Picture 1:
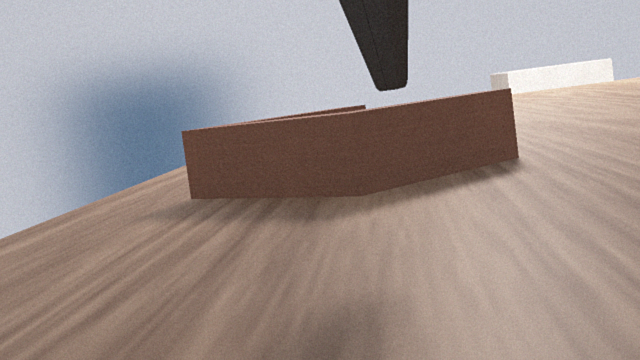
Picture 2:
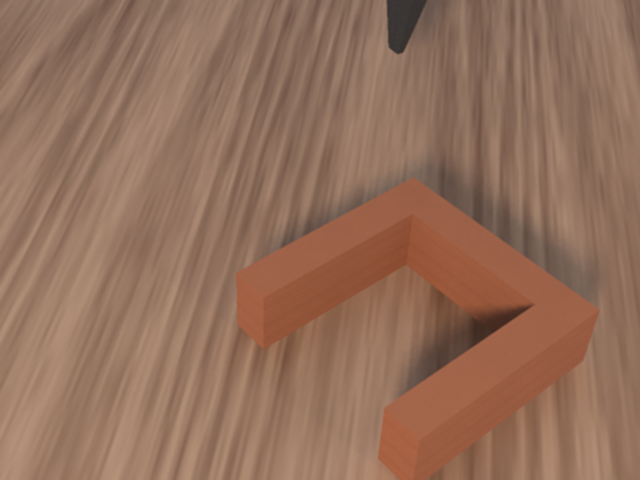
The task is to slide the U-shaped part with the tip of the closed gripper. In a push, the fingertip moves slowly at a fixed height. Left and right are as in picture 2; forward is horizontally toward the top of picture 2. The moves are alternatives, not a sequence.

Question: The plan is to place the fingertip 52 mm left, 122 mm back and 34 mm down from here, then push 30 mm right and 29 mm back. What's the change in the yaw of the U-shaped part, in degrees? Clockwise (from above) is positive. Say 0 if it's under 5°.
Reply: 0

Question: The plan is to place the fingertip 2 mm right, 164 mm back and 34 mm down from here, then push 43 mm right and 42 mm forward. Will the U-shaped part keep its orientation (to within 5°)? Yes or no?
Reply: No

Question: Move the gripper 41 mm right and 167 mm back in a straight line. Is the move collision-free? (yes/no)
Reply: yes

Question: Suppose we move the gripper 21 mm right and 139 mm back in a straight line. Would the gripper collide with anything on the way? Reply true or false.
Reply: false

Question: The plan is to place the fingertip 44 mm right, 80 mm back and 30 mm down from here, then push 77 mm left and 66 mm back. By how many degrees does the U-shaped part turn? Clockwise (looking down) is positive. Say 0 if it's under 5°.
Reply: -29

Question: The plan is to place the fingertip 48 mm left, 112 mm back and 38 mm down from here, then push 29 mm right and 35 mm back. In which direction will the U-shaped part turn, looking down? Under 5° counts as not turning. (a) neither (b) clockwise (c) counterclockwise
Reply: a

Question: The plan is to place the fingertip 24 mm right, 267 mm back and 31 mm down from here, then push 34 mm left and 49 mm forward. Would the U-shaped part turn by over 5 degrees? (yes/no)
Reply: yes

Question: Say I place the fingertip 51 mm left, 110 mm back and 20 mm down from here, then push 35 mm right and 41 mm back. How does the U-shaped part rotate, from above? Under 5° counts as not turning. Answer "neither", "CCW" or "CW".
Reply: neither

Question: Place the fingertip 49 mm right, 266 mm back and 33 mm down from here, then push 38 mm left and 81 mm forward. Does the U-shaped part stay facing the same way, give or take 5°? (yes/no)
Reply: yes

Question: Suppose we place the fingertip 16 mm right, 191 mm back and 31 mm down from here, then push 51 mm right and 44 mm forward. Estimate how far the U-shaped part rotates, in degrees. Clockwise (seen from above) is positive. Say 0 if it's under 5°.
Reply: -6

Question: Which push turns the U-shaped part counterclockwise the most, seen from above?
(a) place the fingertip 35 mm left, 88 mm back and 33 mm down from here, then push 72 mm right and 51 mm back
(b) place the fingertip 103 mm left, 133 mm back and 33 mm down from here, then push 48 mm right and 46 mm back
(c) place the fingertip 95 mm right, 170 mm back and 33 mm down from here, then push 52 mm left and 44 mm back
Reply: (b)

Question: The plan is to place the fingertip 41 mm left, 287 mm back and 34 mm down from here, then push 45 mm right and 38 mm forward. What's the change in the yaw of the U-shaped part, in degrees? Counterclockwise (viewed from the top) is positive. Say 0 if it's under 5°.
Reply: 9

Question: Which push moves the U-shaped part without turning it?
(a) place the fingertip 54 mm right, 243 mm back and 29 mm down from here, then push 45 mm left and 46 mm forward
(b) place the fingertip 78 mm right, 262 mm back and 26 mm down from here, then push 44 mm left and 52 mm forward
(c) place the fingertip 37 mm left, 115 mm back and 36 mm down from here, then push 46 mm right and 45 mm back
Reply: (b)
